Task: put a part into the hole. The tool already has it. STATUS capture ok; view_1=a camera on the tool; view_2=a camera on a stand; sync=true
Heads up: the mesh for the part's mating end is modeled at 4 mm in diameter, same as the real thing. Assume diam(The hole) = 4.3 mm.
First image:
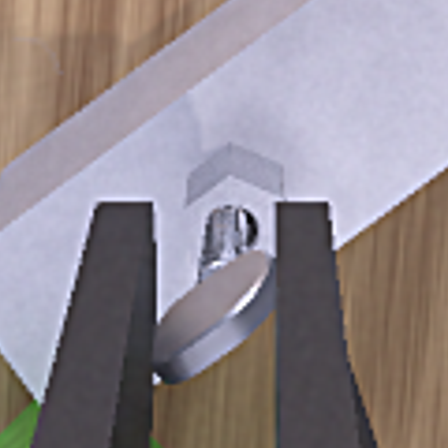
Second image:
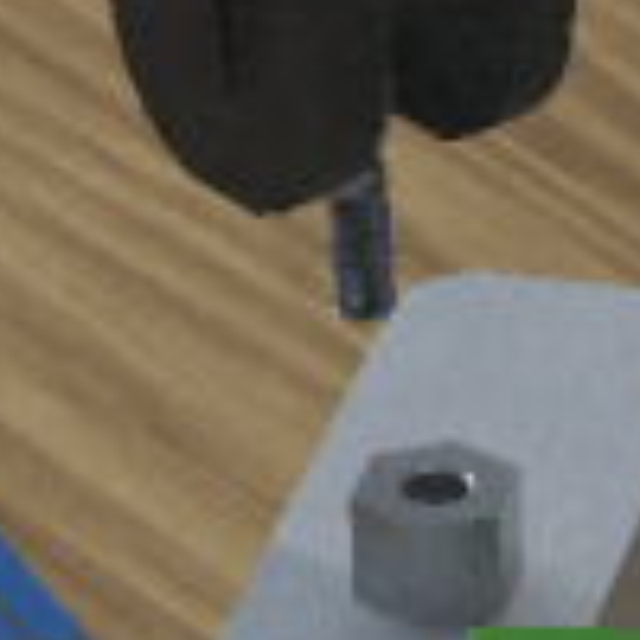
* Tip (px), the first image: [227, 224]
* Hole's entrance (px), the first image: [236, 231]
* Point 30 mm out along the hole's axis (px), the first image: [230, 413]
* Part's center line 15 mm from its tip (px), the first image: [214, 314]
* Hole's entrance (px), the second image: [435, 484]
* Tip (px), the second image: [364, 308]
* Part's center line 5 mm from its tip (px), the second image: [360, 240]
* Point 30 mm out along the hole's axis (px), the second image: [424, 64]
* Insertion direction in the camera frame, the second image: [0.04, 0.85, 0.52]
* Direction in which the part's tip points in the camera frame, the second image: [0.07, 0.83, 0.56]
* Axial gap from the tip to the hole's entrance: 10.6 mm
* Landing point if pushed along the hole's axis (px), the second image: [369, 452]
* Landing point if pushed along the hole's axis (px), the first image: [229, 172]
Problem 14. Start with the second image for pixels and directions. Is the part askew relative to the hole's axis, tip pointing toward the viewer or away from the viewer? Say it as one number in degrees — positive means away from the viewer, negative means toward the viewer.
+3
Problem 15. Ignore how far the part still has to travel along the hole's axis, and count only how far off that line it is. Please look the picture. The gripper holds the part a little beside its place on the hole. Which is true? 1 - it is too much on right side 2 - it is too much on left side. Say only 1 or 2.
2
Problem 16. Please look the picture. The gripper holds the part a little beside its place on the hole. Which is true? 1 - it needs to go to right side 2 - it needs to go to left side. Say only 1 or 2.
1
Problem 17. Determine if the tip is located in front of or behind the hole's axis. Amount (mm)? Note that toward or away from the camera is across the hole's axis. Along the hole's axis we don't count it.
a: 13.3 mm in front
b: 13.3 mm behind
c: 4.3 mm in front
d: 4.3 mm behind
d
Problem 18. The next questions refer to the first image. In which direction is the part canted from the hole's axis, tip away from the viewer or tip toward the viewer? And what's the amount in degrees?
Toward, 1°
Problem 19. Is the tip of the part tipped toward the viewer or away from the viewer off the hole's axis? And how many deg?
Toward, 1°
